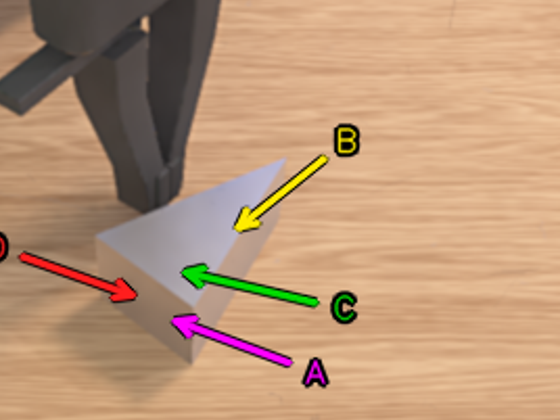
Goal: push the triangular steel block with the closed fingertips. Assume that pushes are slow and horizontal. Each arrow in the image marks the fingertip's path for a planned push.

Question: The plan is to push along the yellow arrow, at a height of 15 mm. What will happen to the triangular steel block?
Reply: It slides along with almost no turn.
